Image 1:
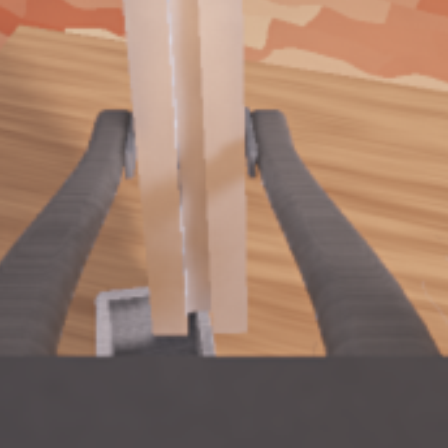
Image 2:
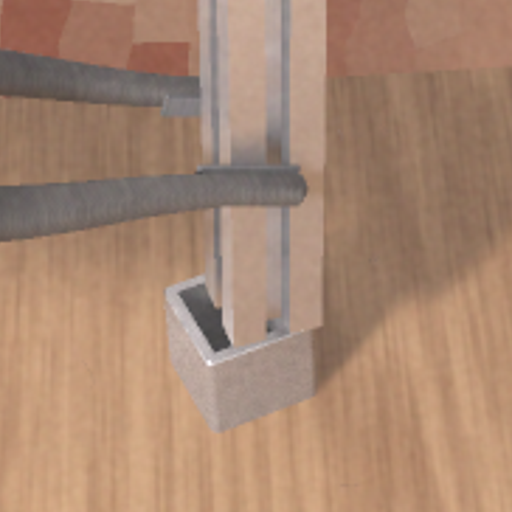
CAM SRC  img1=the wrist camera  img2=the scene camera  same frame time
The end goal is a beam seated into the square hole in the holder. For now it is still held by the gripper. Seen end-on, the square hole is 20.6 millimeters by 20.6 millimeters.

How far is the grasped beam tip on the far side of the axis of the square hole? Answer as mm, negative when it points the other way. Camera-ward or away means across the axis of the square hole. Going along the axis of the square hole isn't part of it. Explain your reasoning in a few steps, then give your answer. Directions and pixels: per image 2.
Image 2: bottom at (263, 305), square hole at (238, 306)
Image 1: bottom at (199, 295), square hole at (154, 334)
Let g be the gap along the axis, d the offset away from image 2's camera, and s the offset to the right in image 2
s ≈ 5.5 mm
In image 2 it looks -0.3 mm out along the axis: 0.69 g + 0.73 d = -0.3
In image 1 it looks 10.7 mm across the axis (right is positive): -0.93 d + 0.36 s = 10.7
Solving: g = 9.5 mm, d = -9.4 mm
Answer: -9.4
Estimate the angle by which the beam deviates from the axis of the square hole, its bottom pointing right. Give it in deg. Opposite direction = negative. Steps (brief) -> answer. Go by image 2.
Bottom at (263, 305)
50 mm back along its center line: (262, 132)
If it were straight, that would be at (252, 137)
The difference has a component of 10.5 px right
At about 4.89 px/mm, that's 10.5 / 4.89 = 2.1 mm
Its top leans asin(2.1 / 50) = 2° that way, so its bottom points left
Answer: -2
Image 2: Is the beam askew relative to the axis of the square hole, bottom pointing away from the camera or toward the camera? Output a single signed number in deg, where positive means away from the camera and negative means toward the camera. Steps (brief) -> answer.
If it were straight, the beam would be seen about 43° from end-on
It's seen about 45° from end-on
Its top leans 45 - 43 = 2° away from the camera, so its bottom points toward the camera
Answer: -2
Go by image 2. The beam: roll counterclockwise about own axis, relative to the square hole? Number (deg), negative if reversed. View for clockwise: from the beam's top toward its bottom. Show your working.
Across its bottom, its midline runs from (219, 316) to (306, 295)
Matched to the square hole, that would run from (220, 319) to (304, 292)
So it's rolled about 6° clockwise
Answer: -6
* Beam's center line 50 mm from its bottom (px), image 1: (190, 116)
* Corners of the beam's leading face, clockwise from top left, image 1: (156, 261), (242, 258), (247, 332), (153, 334)
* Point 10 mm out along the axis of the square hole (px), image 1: (152, 305)
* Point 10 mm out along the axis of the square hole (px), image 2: (235, 275)
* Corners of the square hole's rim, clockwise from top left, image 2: (177, 292), (261, 261), (299, 321), (214, 353)
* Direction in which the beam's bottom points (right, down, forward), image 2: [-0.02, 0.77, 0.64]
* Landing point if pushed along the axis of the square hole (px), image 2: (265, 335)
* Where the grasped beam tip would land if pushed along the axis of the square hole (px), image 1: (200, 322)
